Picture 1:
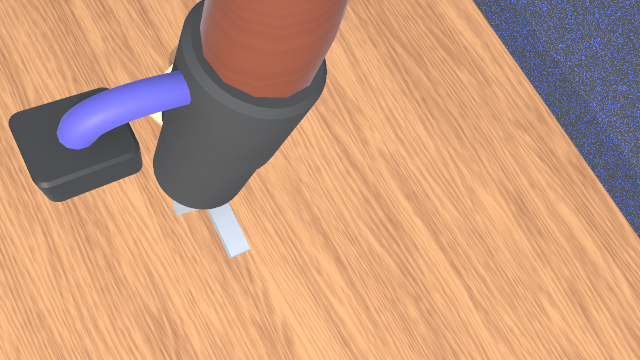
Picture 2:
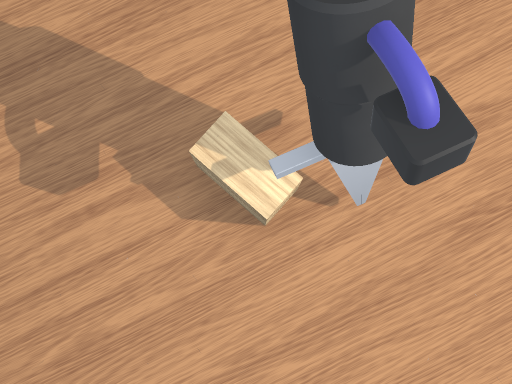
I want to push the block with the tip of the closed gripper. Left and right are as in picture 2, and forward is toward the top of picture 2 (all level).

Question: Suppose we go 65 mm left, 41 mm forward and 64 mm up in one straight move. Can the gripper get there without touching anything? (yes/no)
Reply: yes
